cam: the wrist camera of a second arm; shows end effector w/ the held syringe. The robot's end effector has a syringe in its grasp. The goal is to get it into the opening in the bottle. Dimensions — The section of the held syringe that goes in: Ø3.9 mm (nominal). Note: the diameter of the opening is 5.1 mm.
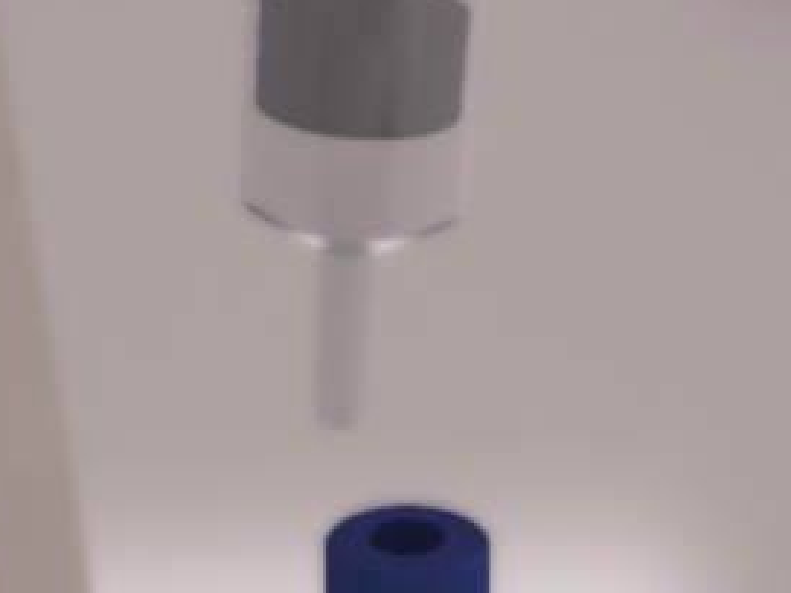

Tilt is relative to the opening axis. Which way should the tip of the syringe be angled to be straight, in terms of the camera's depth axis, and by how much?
Toward the camera, 3°
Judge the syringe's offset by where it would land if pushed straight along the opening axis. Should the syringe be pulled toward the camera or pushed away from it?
pulled
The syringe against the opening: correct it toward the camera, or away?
toward the camera
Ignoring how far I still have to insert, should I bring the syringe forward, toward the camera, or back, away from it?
I should bring it forward.
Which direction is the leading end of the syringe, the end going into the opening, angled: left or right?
left
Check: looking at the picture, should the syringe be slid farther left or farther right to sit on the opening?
Farther right
